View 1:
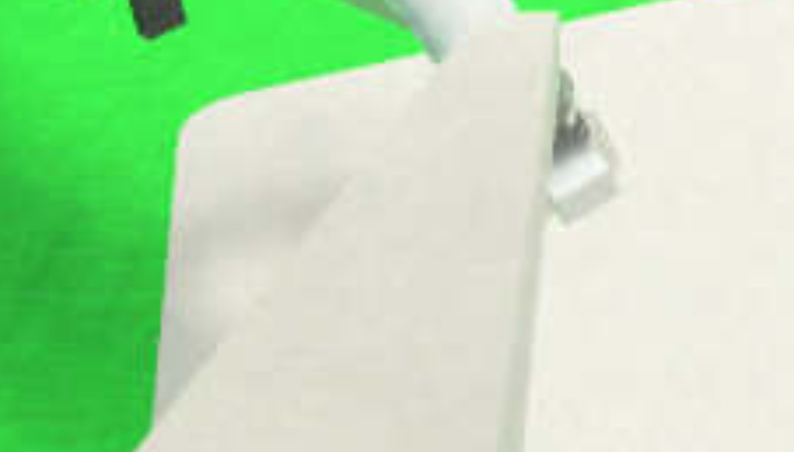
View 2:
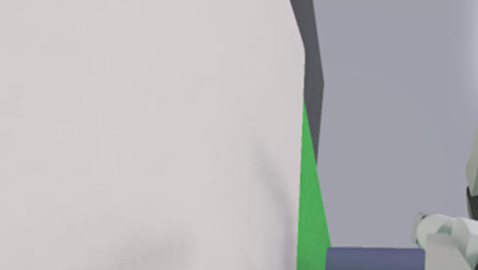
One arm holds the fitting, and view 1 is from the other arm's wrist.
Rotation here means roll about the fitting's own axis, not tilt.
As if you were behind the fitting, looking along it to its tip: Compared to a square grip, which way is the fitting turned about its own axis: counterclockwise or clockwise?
clockwise
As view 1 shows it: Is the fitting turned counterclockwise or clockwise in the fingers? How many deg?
counterclockwise, 14.3 deg
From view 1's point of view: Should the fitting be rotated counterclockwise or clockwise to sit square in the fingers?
clockwise
